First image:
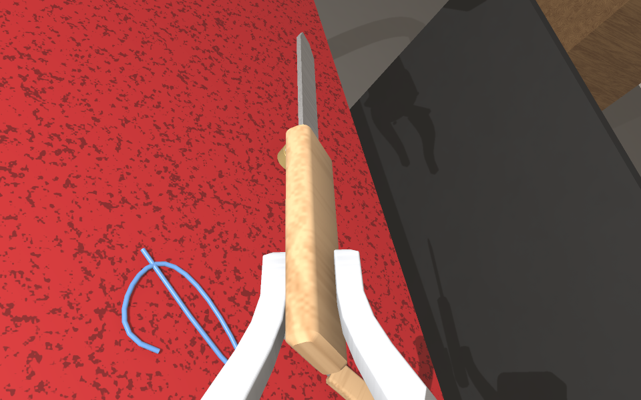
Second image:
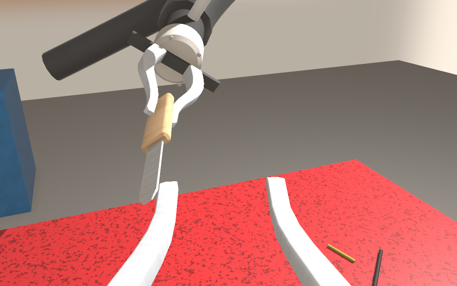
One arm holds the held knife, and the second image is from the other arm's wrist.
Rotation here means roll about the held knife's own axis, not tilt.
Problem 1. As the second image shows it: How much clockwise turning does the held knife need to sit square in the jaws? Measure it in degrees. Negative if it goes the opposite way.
-24
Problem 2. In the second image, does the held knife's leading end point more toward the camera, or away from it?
Toward
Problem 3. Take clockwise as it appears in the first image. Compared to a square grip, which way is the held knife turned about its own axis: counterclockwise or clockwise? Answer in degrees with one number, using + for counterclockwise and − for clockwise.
24
